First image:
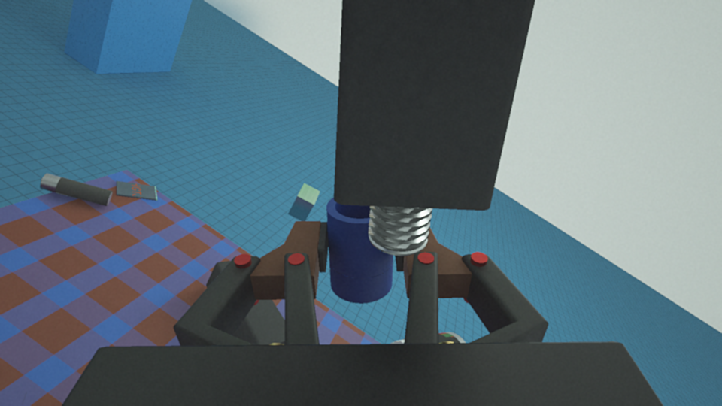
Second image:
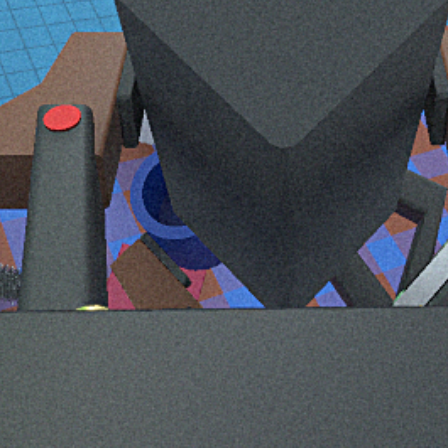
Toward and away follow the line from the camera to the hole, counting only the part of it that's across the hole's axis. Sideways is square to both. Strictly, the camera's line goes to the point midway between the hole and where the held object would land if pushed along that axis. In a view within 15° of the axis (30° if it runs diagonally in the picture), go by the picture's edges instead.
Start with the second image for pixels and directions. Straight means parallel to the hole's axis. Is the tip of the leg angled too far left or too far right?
Too far left
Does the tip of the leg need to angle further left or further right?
Further right
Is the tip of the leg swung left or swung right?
It's swung left.
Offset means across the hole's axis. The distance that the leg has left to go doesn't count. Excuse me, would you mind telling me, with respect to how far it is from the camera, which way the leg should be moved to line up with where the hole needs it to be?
Farther from the camera
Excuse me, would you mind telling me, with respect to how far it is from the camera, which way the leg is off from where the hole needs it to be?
Too near the camera
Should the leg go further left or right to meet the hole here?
left
